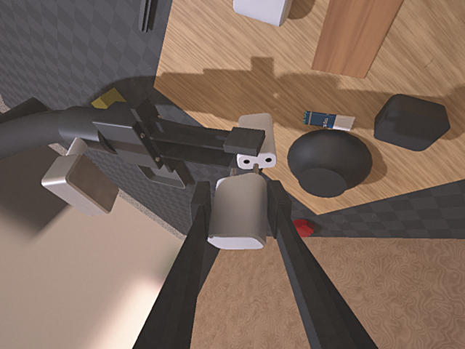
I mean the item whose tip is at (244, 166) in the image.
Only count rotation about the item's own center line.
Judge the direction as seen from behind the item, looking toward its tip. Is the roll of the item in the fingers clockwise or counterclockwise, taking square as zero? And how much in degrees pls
28° counterclockwise
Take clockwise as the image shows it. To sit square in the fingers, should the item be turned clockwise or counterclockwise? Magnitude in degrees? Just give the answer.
28° clockwise
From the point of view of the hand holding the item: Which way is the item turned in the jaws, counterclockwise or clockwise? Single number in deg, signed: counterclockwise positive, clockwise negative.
28
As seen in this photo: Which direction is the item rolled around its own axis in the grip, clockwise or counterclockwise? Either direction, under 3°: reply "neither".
counterclockwise
